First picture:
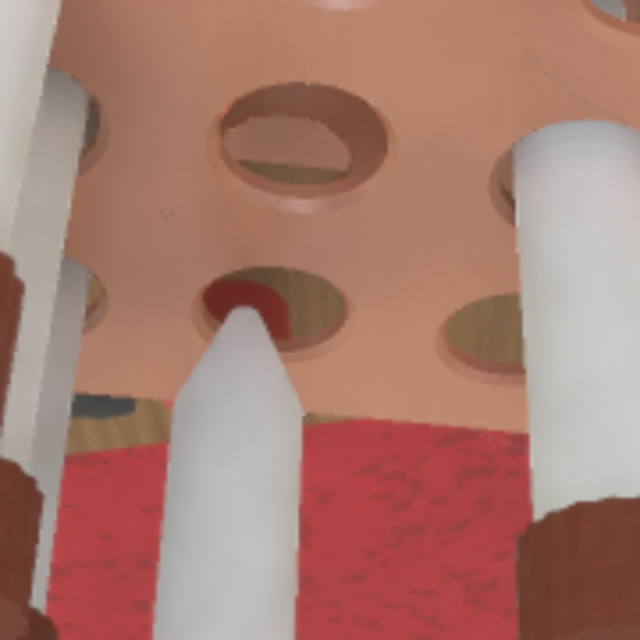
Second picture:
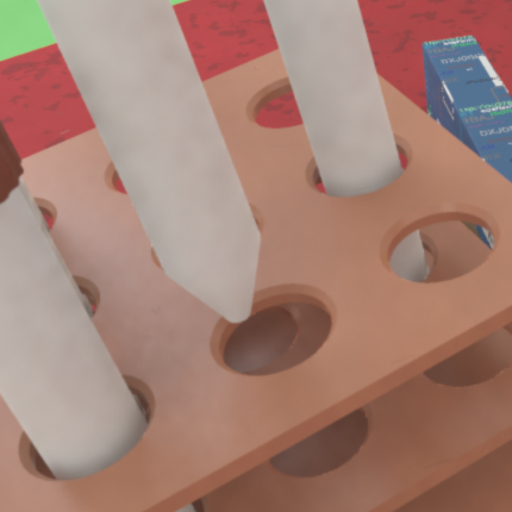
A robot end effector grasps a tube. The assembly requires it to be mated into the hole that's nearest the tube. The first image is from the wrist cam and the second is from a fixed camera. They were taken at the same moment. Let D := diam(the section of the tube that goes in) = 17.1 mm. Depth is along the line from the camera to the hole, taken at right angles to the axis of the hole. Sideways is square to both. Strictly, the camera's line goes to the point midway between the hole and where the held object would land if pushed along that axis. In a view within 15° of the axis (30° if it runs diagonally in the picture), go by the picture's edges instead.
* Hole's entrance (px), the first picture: (273, 317)
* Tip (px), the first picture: (244, 316)
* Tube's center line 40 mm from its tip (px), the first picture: (226, 581)
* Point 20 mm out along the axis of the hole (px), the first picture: (266, 439)
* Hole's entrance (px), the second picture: (273, 327)
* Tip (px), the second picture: (239, 314)
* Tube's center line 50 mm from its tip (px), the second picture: (137, 76)
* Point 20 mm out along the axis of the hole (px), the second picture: (239, 243)
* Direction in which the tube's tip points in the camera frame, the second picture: [0.16, 0.77, 0.62]
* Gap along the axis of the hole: 3.1 mm
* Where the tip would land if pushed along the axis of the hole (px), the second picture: (244, 326)
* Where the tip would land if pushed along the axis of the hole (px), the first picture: (246, 298)

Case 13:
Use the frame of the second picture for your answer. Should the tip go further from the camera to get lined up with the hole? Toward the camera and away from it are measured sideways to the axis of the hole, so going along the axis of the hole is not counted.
No

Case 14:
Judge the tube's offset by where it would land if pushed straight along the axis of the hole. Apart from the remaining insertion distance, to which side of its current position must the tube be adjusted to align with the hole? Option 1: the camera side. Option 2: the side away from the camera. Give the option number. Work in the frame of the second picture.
1

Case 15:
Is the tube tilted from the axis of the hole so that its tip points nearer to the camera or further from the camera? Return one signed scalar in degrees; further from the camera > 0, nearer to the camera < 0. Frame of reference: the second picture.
0

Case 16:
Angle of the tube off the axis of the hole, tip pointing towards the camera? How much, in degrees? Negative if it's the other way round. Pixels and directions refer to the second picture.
0

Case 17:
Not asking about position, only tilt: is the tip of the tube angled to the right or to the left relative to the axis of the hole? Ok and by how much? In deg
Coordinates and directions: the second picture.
0°

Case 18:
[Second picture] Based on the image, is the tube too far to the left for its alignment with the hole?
Yes

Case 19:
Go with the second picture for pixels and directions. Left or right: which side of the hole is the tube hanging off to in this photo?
left

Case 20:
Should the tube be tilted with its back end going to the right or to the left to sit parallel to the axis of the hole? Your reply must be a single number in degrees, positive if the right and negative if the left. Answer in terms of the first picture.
0
